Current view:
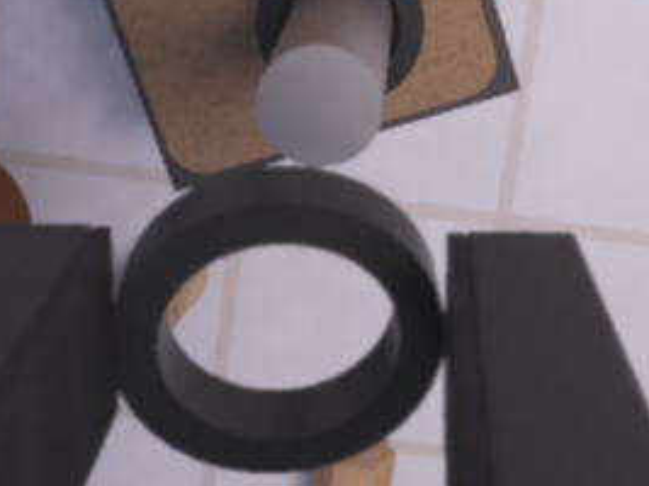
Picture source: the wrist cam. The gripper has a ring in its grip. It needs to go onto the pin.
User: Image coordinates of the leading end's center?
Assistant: (280, 299)

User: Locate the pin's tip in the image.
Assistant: (318, 106)

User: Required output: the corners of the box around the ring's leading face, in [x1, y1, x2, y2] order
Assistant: [119, 163, 436, 422]

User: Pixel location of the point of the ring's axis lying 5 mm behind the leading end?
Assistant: (279, 340)

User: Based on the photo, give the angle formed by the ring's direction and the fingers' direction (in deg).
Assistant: 12

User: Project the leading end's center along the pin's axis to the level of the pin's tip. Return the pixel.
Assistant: (326, 112)

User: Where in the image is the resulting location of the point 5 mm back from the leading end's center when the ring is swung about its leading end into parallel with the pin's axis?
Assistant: (272, 331)

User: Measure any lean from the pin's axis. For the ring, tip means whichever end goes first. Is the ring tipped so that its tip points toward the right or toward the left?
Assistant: Its tip points toward the left.

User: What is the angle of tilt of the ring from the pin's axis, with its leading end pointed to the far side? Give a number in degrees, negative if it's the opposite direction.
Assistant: -8

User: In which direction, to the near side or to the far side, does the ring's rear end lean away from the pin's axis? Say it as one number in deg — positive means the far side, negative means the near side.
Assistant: 8

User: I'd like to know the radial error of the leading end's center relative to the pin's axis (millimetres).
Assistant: 1.2
